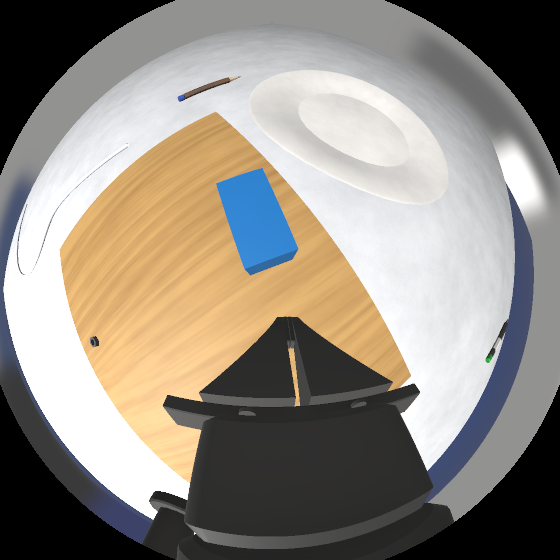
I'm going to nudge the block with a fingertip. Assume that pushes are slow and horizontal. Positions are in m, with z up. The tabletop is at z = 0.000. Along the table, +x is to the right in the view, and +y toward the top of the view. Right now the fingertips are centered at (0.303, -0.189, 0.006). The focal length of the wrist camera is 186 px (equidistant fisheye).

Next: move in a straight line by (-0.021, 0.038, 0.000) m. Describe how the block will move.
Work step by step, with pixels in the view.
The push goes from (287, 320) to (252, 259).
In the view, it goes mostly up.
The center of mass is at (255, 221). Projected to the push's height, it's at (256, 226).
The push's line passes left of the center of mass.
Pushing up, left of the center of mass, turns it clockwise.
Answer: It slides, and turns clockwise by about 10° (seen from above).
